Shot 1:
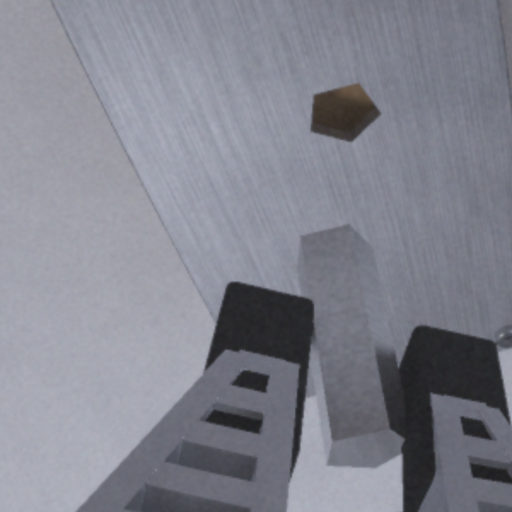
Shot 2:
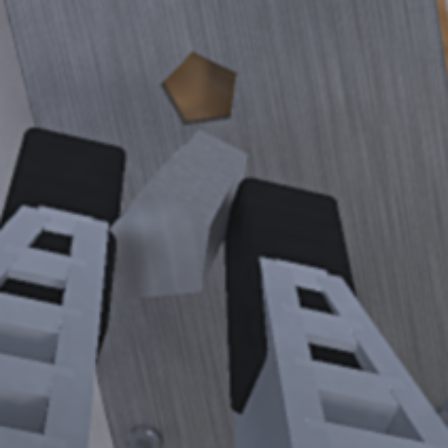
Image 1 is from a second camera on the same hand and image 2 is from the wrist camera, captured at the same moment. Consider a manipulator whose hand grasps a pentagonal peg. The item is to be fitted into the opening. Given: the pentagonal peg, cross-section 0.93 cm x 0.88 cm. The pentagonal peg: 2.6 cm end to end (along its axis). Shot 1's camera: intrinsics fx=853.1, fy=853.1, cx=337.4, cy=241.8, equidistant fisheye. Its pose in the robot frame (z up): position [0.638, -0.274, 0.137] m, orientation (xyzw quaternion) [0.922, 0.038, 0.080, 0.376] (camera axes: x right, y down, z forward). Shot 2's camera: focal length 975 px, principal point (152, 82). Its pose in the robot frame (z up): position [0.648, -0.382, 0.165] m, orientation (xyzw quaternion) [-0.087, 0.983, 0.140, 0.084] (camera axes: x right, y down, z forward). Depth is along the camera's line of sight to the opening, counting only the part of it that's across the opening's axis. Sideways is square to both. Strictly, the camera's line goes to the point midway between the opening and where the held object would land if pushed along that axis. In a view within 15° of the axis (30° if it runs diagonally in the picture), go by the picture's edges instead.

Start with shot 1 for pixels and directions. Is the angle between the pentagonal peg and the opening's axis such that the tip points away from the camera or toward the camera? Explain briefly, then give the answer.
If it were straight, the pentagonal peg would be seen about 46° from end-on
It's seen about 52° from end-on
Its back end leans 52 - 46 = 6° away from the camera, so its tip points toward the camera
Final answer: toward
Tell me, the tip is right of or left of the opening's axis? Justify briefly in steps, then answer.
Tip at (332, 250), opening at (343, 113)
Gap along the axis ≈ 28.0 mm
Pushed straight in, it lands at (309, 110)
Its miss has a component of 32.3 px left
Scale that way ≈ 7.04 px/mm
Offset = 32.3 / 7.04 = 4.6 mm
Final answer: left
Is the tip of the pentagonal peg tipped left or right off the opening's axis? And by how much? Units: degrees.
1° left
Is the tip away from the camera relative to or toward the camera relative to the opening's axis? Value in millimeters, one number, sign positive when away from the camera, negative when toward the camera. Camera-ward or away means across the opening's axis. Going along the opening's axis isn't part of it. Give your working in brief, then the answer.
Shot 1: tip at (332, 250), opening at (343, 113)
Shot 2: tip at (207, 173), opening at (200, 90)
Let g be the gap along the axis, d the offset away from shot 1's camera, and s the offset to the right in shot 1
s ≈ -4.6 mm
In shot 1 it looks 15.3 mm out along the axis: 0.6 g + 0.8 d + 0.03 s = 15.3
In shot 2 it looks 7.5 mm out along the axis: 0.31 g - 0.8 d + 0.51 s = 7.5
Solving: g = 27.8 mm, d = -1.5 mm
Final answer: -1.5
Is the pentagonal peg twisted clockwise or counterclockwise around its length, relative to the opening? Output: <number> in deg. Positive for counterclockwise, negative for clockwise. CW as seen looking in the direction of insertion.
0
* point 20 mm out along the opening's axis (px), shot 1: (362, 207)
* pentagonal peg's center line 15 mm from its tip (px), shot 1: (351, 359)
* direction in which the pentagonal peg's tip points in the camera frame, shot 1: [-0.14, -0.77, 0.62]
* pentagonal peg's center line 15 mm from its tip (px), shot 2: (181, 212)
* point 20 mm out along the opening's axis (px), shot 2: (176, 137)
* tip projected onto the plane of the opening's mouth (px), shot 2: (235, 100)
